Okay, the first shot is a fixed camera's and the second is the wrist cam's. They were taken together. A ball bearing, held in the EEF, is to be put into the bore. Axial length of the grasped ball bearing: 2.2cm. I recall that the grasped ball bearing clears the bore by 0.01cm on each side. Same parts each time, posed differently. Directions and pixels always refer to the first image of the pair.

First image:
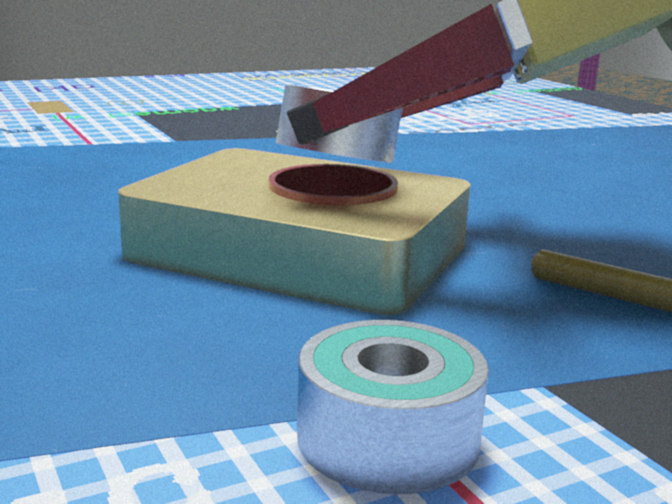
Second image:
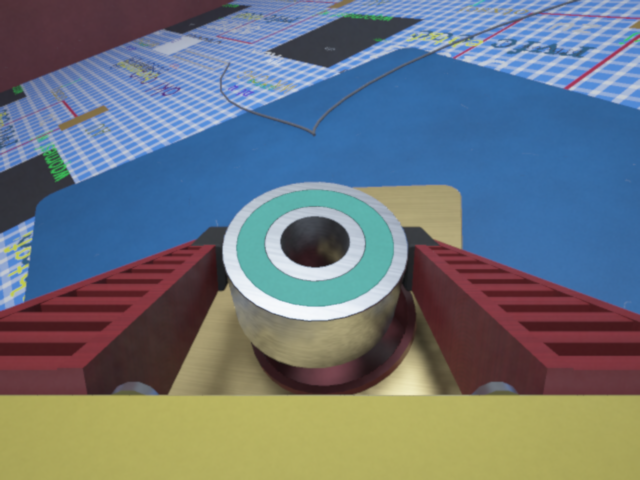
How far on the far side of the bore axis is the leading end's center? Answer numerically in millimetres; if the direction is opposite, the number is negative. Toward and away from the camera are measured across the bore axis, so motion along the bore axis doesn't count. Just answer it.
-2
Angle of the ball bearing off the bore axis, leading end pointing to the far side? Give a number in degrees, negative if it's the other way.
-11.4
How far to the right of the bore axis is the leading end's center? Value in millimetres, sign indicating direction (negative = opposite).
0
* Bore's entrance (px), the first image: (333, 179)

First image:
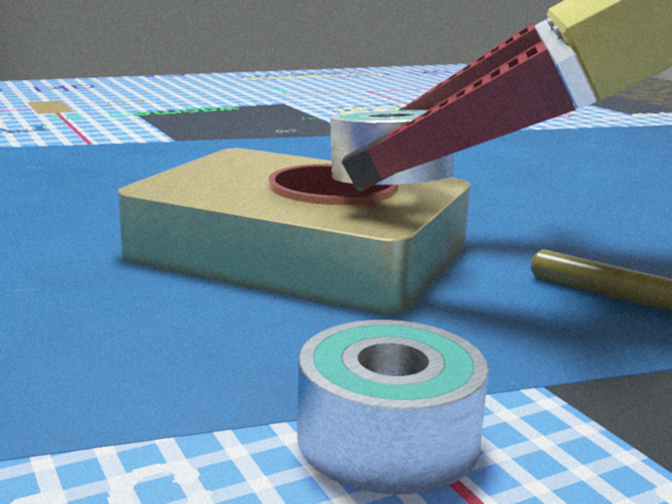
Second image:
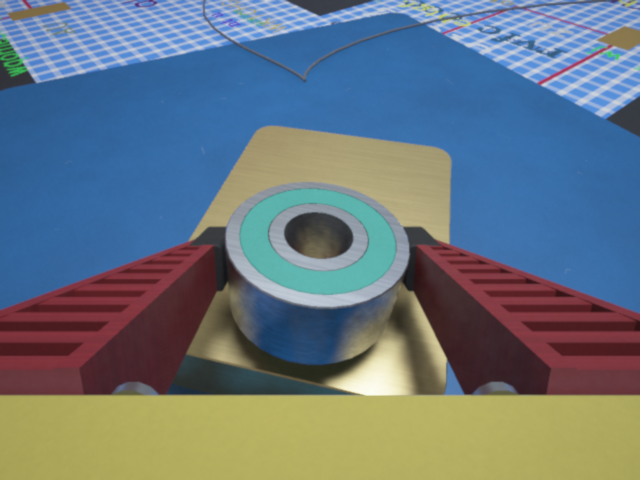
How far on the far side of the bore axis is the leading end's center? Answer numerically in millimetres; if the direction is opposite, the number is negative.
-11
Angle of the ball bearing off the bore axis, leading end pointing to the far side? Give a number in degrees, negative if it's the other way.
-6.0
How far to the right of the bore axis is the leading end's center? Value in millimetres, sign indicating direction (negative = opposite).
23
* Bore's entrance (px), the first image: (333, 179)

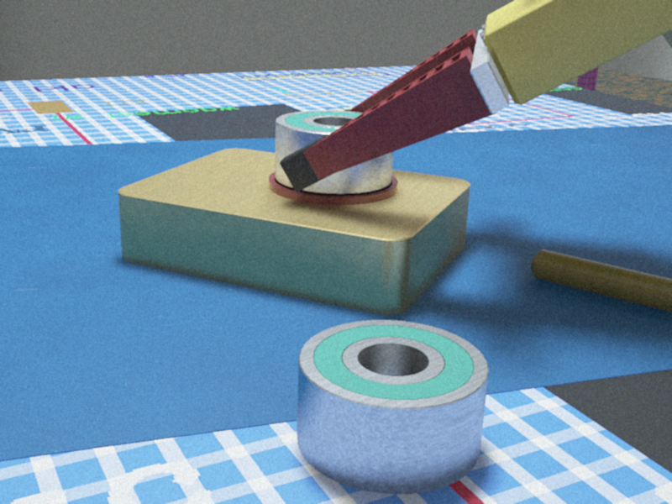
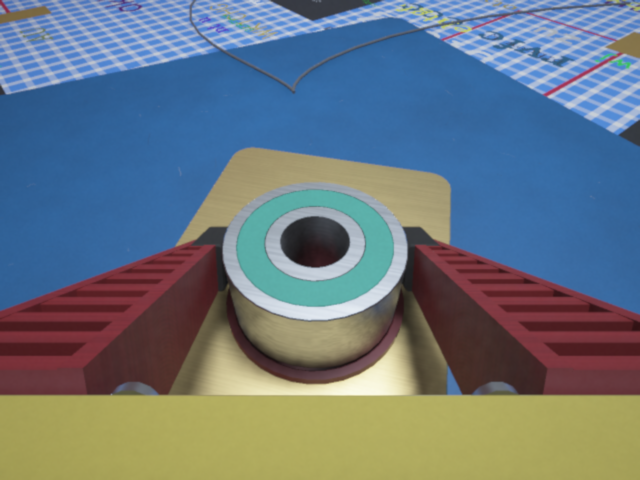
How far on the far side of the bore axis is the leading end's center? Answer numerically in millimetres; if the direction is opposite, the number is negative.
0
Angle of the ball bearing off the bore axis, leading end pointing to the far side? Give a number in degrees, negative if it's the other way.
0.0
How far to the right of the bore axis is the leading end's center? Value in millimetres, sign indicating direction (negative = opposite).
0
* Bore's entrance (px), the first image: (333, 179)
